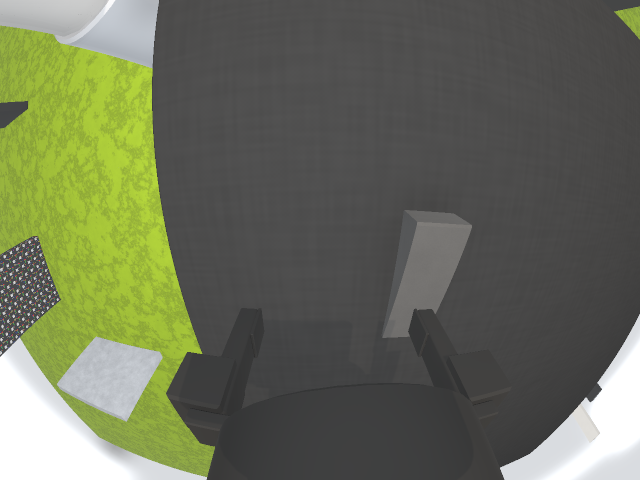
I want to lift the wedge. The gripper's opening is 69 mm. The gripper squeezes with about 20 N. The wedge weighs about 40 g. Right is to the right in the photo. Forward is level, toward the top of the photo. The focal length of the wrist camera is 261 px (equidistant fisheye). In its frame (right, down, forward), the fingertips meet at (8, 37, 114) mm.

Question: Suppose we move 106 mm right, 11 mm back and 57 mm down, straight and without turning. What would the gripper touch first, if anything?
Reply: The wedge
